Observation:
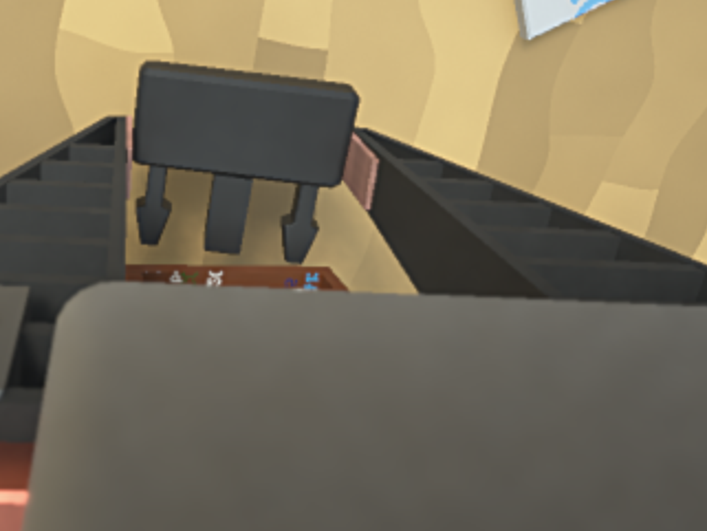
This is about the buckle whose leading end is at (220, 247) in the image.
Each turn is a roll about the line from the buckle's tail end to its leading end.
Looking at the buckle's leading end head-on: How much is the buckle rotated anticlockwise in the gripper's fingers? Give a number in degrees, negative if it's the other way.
4
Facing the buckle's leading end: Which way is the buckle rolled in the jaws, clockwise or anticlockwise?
anticlockwise
